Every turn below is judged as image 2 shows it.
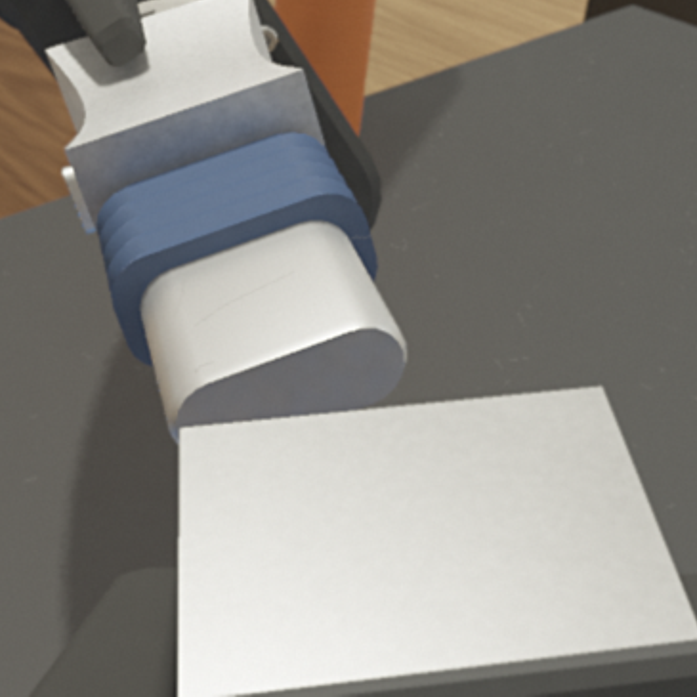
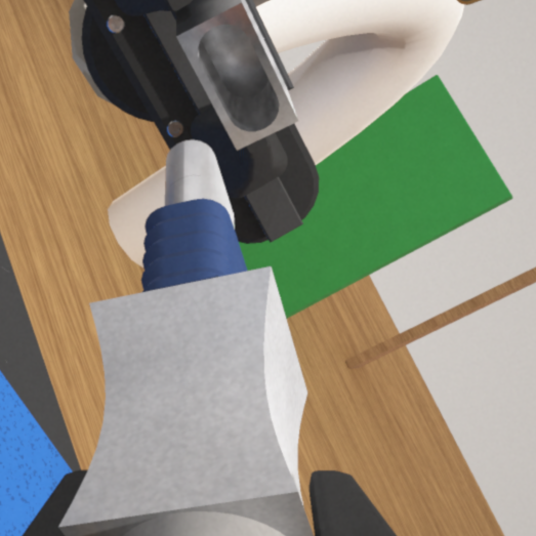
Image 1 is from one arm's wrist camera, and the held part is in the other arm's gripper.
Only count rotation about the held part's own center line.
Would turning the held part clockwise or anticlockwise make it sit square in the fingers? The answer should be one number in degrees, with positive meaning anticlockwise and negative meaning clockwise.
-15.8

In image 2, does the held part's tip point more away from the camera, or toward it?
Away
